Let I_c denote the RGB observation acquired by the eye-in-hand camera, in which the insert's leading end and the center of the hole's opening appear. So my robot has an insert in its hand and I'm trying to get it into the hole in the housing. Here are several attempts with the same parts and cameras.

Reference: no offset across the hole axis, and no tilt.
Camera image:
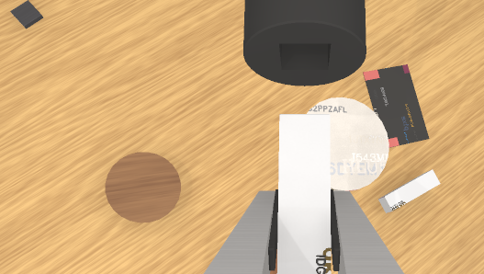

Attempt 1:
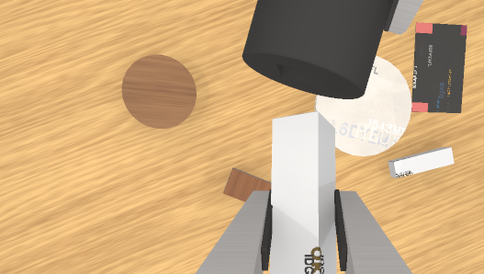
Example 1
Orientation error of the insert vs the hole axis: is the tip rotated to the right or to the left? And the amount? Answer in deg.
15° left
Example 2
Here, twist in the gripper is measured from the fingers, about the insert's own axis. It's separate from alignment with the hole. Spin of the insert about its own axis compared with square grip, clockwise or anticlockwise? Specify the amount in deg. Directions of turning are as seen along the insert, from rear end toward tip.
23° anticlockwise
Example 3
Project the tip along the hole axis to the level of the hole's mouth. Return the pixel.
(316, 81)

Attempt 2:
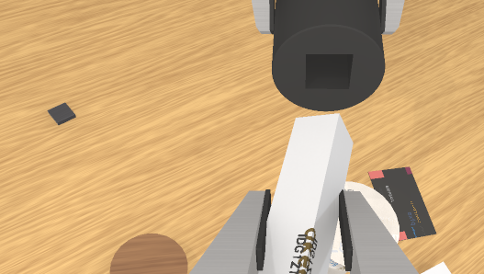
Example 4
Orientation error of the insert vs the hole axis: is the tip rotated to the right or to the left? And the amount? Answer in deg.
12° right
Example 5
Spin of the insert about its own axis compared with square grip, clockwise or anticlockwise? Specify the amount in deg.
23° anticlockwise
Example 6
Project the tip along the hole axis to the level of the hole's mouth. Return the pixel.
(324, 78)

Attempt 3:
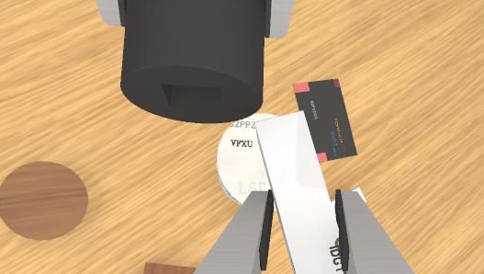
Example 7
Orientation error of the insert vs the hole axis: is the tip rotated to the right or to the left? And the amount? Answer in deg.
15° left
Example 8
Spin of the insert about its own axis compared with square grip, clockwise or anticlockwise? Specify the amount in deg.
3° clockwise
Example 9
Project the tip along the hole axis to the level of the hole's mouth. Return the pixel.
(279, 115)
